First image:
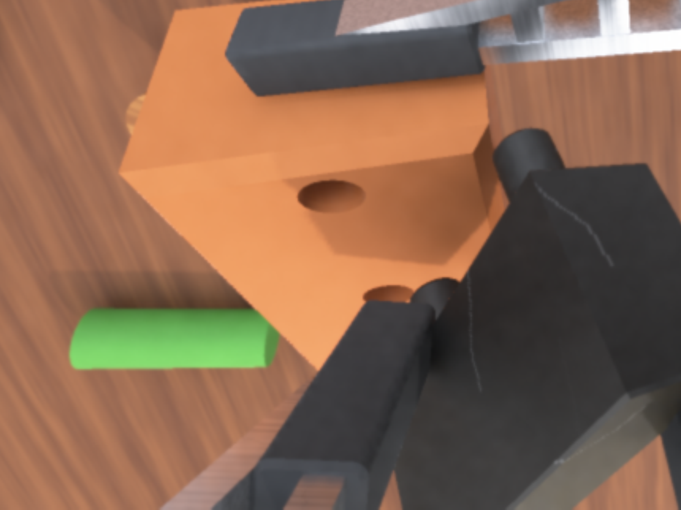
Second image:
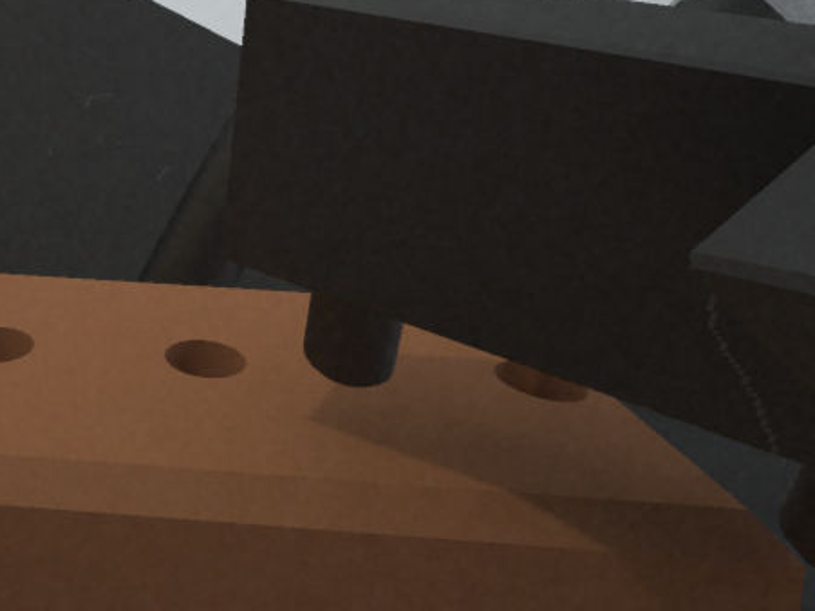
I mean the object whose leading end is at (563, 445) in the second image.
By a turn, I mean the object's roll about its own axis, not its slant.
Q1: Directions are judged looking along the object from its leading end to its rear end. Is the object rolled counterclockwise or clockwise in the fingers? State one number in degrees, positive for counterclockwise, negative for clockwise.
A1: 23
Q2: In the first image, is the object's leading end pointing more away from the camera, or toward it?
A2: away
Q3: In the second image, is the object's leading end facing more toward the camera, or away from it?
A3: away
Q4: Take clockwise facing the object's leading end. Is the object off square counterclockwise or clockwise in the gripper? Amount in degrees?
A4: counterclockwise, 23°
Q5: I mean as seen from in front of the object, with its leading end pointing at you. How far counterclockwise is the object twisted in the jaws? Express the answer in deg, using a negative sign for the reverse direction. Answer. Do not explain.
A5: 23
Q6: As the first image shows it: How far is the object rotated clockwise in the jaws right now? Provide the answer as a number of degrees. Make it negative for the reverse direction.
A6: 23
